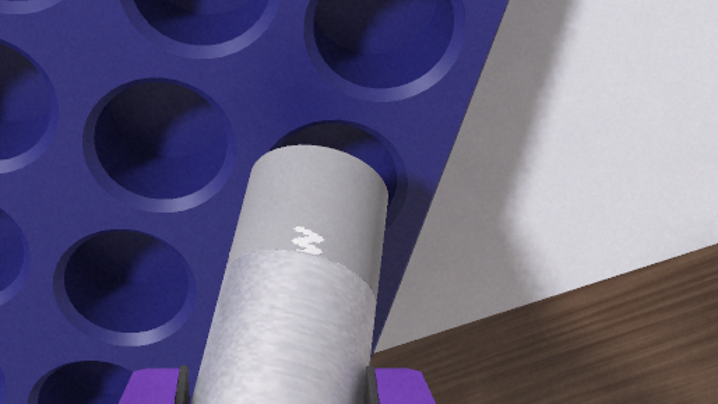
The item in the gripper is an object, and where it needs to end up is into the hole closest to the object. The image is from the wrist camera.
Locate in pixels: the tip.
(318, 187)

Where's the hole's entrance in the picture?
(332, 186)

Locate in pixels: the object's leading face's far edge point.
(328, 226)

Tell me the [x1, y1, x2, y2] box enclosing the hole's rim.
[266, 128, 398, 241]

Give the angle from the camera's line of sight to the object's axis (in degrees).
56 degrees

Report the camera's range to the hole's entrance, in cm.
18.0 cm

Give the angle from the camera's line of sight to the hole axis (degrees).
33 degrees

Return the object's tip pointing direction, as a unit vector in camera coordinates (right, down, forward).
[0.19, -0.67, 0.72]

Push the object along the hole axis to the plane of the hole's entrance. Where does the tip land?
(315, 141)

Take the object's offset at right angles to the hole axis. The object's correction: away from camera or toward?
Away from the camera.

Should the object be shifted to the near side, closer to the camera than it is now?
No

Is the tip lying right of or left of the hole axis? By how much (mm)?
left, 2.6 mm

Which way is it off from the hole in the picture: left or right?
Left

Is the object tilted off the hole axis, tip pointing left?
no

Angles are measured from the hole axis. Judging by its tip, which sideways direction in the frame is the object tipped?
Right

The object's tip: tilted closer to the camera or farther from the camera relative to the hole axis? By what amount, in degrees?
closer, 22 degrees
